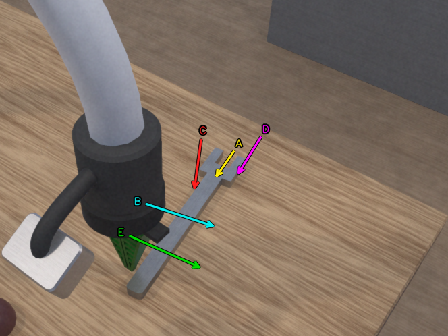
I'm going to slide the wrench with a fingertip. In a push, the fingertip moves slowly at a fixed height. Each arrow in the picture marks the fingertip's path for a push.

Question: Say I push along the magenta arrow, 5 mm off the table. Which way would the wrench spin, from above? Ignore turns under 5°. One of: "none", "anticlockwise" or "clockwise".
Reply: none
